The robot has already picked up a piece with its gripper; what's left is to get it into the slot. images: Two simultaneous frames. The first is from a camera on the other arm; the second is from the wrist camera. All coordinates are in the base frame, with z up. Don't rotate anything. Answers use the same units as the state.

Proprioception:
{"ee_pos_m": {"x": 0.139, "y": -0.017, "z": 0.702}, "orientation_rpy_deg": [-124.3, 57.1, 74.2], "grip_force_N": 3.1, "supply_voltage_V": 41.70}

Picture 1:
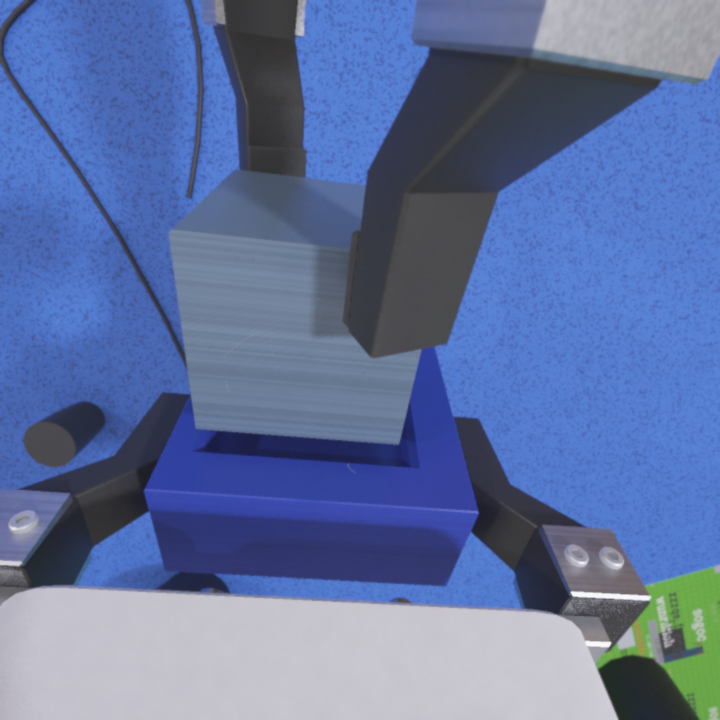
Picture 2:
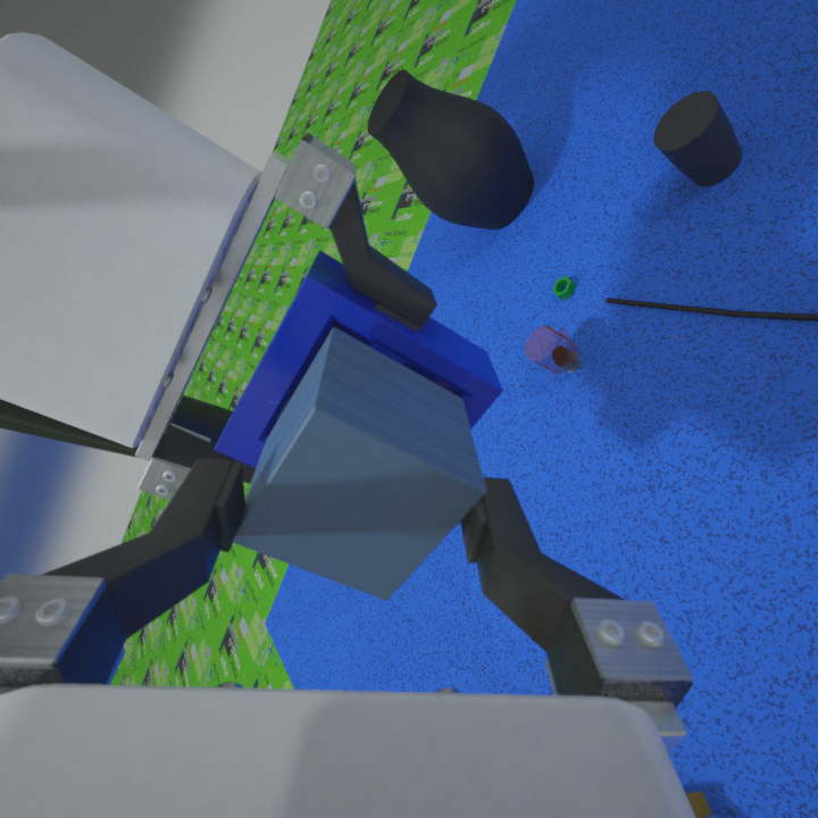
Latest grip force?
3.1 N
